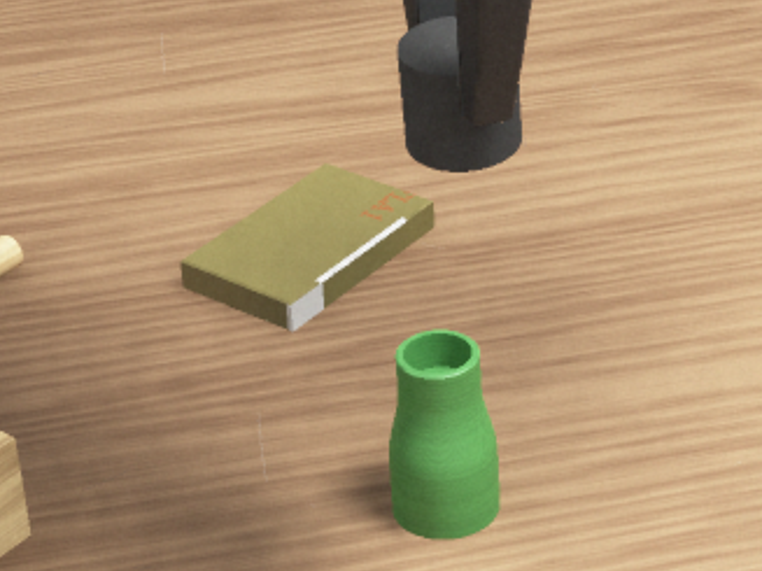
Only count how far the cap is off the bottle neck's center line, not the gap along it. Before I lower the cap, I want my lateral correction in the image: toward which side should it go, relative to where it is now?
The left.
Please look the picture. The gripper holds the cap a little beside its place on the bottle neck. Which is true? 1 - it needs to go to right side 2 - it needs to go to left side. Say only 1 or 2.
2
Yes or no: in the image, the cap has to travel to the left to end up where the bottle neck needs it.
Yes
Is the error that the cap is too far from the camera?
No
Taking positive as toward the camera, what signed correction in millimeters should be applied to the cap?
-27 mm
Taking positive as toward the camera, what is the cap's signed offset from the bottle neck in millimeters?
+27 mm
